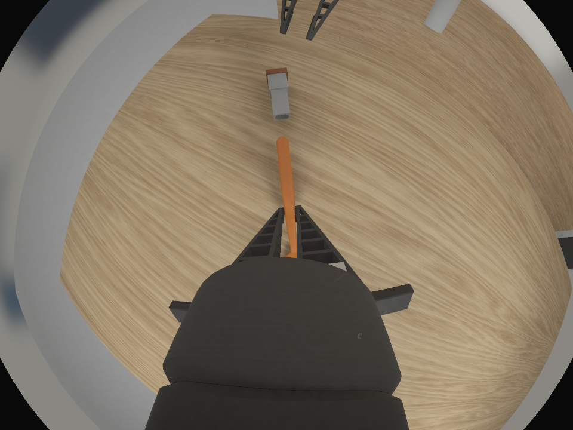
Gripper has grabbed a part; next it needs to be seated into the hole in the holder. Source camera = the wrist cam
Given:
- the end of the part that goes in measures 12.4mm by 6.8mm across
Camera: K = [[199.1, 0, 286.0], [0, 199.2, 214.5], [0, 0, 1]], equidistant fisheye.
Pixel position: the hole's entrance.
(282, 117)

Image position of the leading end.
(281, 137)

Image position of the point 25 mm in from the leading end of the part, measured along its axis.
(284, 160)

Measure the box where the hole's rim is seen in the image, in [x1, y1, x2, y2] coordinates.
[275, 114, 289, 119]

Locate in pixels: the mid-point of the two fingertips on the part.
(289, 208)

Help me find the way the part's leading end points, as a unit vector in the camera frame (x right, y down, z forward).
[-0.10, -0.99, 0.02]

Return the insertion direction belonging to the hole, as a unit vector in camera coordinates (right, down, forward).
[-0.10, -0.99, 0.11]

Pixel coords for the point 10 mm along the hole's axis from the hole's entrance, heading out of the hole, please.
(282, 124)

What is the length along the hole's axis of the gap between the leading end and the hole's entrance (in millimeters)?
26

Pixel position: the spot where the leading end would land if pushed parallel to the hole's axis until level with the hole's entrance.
(279, 116)

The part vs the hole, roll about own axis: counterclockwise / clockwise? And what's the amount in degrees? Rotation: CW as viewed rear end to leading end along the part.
Unclear from this view: somewhere between 29 degrees clockwise and 8 degrees counterclockwise. I'd look again from closer, or from another side.

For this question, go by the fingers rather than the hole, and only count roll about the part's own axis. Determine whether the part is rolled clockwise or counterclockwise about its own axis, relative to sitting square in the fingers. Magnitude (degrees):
Hard to tell from this view: somewhere between 31 degrees clockwise and 5 degrees counterclockwise. I'd look again from closer, or from another side.

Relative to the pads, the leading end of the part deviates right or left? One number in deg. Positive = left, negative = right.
0

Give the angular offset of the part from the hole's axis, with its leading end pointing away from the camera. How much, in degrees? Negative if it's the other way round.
-6

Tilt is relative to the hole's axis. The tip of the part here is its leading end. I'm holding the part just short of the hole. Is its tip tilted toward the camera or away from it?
Toward the camera.

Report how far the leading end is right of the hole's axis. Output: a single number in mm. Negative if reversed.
-3

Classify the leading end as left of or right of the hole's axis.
left

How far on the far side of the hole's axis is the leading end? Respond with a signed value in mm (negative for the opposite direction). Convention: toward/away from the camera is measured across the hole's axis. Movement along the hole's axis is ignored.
-1
